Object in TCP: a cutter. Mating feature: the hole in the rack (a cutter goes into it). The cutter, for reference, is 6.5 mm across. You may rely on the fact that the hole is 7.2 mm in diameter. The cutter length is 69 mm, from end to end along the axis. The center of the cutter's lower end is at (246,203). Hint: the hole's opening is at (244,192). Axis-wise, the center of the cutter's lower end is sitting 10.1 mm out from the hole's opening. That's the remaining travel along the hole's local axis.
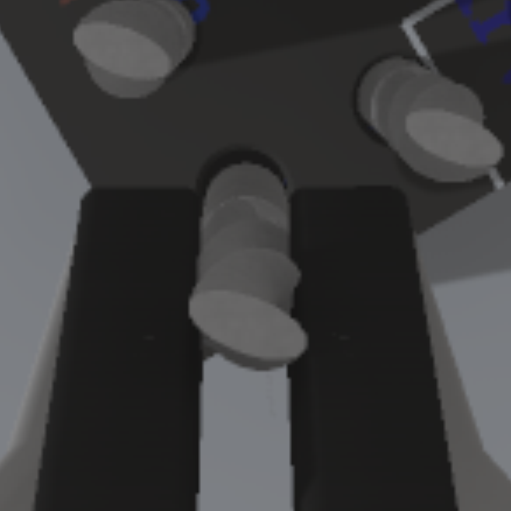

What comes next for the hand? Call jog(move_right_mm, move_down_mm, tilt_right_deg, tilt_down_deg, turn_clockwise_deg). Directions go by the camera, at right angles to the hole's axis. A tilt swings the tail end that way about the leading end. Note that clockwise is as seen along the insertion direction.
jog(-0.1, -0.1, 0, 0, 0)
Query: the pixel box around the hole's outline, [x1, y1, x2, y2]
[201, 149, 287, 235]
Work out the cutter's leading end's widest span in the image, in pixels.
66 px
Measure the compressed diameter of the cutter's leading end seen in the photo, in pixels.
65 px
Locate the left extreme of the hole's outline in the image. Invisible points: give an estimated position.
(201,192)
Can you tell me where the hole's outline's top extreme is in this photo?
(244,149)
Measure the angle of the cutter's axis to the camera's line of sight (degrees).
5°
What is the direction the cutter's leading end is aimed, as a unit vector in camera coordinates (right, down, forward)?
[-0.01, 0.01, 1.00]
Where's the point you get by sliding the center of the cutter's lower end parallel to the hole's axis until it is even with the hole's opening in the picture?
(245,193)
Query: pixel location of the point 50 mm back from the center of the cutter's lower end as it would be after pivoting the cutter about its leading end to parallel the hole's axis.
(246,277)
